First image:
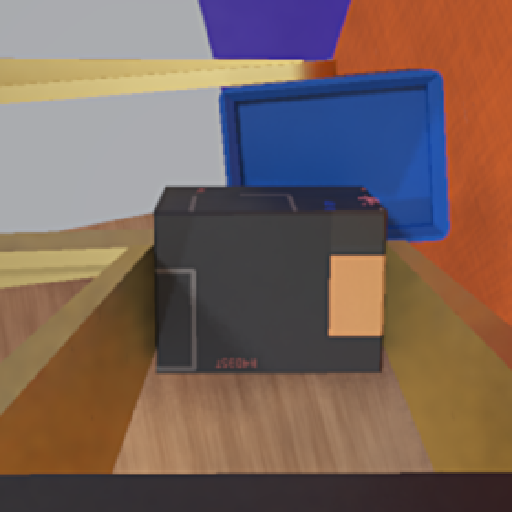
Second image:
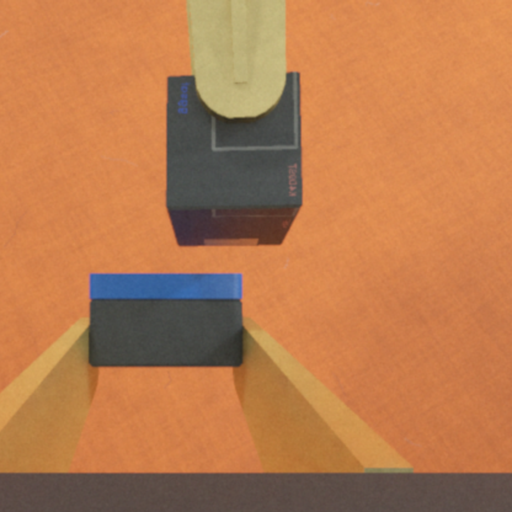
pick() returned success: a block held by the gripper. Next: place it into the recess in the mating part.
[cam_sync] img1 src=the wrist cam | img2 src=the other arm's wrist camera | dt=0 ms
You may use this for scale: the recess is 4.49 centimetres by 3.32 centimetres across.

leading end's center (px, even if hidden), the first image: (263, 255)
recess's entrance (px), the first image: (334, 164)
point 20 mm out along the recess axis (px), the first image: (339, 176)
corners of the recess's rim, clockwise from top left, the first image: (233, 101), (428, 84), (435, 227), (245, 240)
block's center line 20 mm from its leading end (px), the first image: (266, 277)
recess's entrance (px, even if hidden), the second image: (165, 281)
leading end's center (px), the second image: (231, 229)
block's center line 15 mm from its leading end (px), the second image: (230, 176)
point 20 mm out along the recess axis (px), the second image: (165, 215)
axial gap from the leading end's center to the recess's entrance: 12.4 mm
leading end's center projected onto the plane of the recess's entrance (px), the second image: (231, 275)
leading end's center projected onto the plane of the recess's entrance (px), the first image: (264, 243)
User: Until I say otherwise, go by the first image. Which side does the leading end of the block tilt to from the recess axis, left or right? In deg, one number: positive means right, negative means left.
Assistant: -4
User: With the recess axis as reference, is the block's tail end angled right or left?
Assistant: right
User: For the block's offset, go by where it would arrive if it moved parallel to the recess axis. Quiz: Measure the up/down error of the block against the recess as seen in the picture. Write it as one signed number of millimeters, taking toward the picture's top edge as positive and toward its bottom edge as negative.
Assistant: -19.1 mm
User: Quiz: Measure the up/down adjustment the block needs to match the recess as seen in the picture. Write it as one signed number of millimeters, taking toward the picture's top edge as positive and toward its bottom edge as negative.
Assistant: +19.1 mm
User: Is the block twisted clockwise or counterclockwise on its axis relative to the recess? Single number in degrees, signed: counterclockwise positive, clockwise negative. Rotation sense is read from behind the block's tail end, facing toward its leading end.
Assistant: -5
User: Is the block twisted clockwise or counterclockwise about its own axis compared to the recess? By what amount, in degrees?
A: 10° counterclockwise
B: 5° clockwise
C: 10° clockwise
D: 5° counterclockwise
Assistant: B
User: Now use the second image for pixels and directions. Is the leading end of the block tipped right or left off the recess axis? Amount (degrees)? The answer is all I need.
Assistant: 0°
